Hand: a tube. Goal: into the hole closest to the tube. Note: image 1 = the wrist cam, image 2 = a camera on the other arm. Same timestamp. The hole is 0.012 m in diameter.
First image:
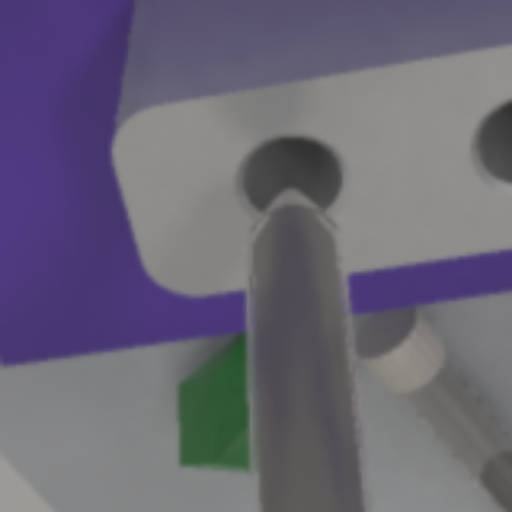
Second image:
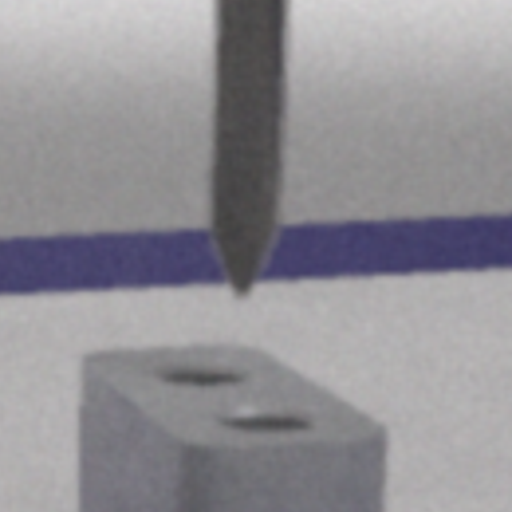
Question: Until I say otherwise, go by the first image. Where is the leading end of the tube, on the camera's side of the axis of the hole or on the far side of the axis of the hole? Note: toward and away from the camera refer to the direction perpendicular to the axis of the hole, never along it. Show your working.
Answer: The first image: tip at (290, 198), hole at (292, 184)
The second image: tip at (241, 295), hole at (202, 374)
Let g be the gap along the axis, d the offset away from the first image's camera, and s the offset to the right in the first image
s ≈ -0.3 mm
In the first image it looks 1.5 mm out along the axis: 0.53 g + 0.85 d = 1.5
In the second image it looks 11.0 mm out along the axis: 0.98 g - 0.03 d - 0.2 s = 11.0
Solving: g = 11.0 mm, d = -5.1 mm
=> camera's side

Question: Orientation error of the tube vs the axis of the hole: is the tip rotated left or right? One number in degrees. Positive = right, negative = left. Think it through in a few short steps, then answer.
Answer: Tip at (290, 198)
30 mm back along its center line: (302, 369)
If it were straight, that would be at (296, 369)
The difference has a component of 6.2 px right
At about 10.56 px/mm, that's 6.2 / 10.56 = 0.6 mm
Its rear end leans asin(0.6 / 30) = 1° that way, so its tip points left
=> -1

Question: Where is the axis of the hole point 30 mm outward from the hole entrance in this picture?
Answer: (298, 340)

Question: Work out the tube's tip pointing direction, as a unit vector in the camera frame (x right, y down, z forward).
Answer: [0.00, -0.61, 0.79]

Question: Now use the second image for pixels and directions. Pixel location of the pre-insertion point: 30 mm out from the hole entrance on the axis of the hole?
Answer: (209, 157)

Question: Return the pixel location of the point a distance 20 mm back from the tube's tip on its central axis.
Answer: (246, 149)

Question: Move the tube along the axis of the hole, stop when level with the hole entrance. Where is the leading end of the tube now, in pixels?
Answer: (238, 373)

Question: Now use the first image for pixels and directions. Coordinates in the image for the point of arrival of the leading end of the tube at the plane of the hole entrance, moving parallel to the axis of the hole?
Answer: (289, 147)

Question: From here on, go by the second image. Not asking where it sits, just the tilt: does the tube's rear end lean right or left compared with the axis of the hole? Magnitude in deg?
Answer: 0°

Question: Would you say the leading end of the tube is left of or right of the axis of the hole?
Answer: right

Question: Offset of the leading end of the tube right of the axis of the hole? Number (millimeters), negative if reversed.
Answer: 5.0
